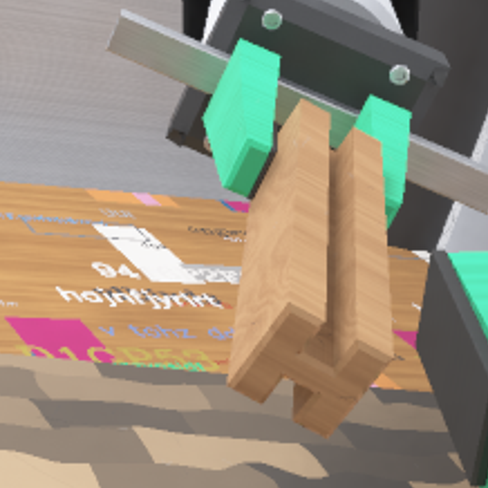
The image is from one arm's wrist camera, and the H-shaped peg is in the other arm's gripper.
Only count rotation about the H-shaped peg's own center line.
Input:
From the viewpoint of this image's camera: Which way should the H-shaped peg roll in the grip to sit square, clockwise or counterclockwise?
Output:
counterclockwise
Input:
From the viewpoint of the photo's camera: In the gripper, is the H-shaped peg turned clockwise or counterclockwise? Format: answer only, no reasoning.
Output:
clockwise
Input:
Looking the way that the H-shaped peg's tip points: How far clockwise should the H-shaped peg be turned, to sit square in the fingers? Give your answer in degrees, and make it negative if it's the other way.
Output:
6
